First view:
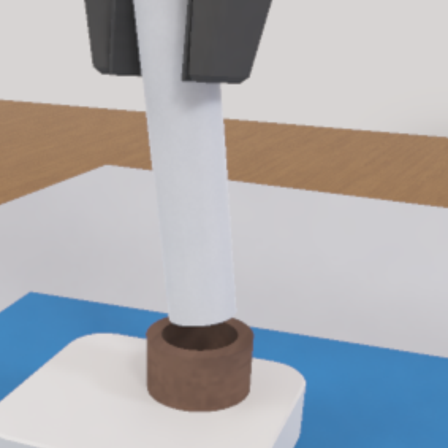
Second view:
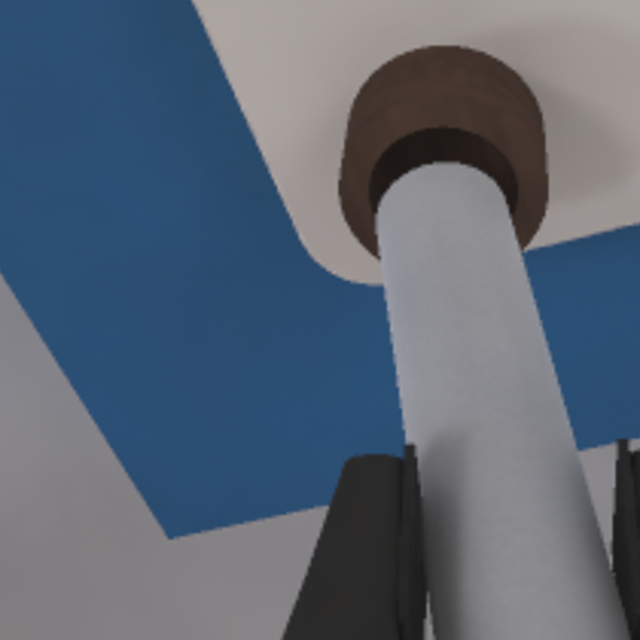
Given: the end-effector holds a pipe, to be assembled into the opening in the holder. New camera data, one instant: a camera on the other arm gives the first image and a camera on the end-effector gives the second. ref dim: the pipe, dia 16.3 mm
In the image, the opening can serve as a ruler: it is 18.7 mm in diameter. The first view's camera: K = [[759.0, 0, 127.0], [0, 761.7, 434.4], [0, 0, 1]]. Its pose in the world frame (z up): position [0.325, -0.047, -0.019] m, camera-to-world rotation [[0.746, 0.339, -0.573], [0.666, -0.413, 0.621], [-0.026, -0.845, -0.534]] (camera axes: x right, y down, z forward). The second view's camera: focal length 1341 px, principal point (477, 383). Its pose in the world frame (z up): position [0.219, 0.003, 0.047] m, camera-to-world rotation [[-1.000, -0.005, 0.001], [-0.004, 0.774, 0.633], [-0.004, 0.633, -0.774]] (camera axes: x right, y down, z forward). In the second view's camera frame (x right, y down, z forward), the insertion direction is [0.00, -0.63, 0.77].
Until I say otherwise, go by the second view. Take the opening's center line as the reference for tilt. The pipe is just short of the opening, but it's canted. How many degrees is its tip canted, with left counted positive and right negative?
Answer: +8°

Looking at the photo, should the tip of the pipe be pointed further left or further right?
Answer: It should be pointed further right.

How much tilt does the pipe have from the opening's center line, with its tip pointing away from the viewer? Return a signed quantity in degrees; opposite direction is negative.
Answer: 1

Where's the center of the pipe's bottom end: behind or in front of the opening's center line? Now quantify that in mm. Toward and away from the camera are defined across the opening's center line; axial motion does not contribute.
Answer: behind, 0.9 mm
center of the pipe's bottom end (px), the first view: (202, 314)
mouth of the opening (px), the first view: (199, 333)
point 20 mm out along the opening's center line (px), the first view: (201, 253)
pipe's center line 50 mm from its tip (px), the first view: (182, 87)
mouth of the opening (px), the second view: (443, 194)
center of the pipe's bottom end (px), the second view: (442, 221)
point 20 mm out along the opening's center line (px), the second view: (439, 286)
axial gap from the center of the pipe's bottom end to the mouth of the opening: 4.9 mm
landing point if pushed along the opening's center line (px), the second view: (443, 200)
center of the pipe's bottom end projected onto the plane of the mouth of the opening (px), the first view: (201, 332)

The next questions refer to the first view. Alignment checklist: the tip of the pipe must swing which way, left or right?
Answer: left

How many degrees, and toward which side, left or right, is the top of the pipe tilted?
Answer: 6 degrees, left
